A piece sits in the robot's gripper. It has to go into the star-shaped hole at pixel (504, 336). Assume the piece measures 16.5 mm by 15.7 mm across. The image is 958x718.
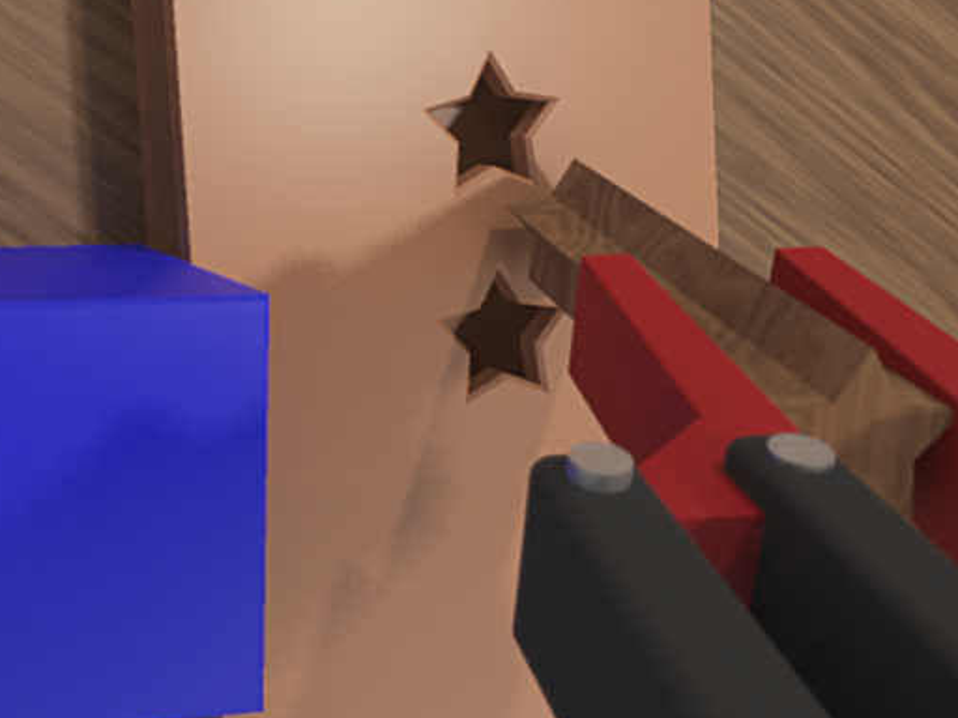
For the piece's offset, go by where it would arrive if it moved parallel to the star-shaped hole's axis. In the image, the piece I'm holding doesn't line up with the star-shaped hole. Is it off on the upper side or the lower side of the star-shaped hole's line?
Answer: upper

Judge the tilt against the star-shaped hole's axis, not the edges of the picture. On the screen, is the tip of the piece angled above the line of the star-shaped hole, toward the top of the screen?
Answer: Yes

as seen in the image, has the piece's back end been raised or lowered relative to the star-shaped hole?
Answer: it's been lowered.

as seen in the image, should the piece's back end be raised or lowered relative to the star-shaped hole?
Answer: it should be raised.

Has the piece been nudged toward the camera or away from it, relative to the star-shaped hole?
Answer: Away from it

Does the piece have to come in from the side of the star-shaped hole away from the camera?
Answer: Yes

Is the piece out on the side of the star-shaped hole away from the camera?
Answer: Yes

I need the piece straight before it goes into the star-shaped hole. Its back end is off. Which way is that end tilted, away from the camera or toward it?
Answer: Toward the camera.
